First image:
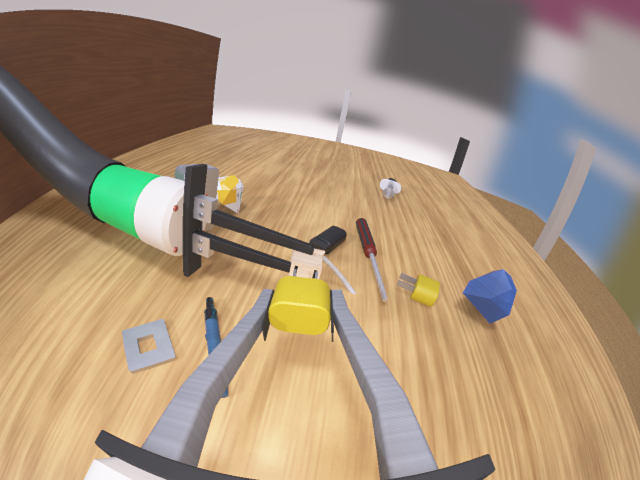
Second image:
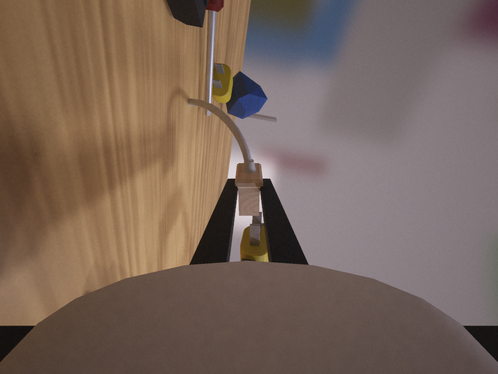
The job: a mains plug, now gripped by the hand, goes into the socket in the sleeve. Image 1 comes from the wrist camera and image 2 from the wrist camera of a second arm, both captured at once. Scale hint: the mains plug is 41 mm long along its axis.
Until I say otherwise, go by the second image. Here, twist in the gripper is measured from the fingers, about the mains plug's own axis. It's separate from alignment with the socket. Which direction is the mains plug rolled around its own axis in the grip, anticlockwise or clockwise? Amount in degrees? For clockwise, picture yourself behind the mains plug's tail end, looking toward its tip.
clockwise, 6°
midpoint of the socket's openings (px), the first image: [305, 272]
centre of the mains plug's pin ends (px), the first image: [305, 274]
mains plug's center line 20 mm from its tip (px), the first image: [302, 294]
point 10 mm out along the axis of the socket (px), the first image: [304, 281]
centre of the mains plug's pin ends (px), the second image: [256, 217]
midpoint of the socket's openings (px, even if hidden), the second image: [248, 205]
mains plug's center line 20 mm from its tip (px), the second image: [255, 241]
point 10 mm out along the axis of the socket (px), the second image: [248, 218]
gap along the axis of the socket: 9.5 mm
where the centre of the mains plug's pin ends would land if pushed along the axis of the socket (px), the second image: [256, 205]
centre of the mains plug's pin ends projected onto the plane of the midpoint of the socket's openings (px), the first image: [306, 266]
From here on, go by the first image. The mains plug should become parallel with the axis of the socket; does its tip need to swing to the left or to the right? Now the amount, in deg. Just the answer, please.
left, 1°
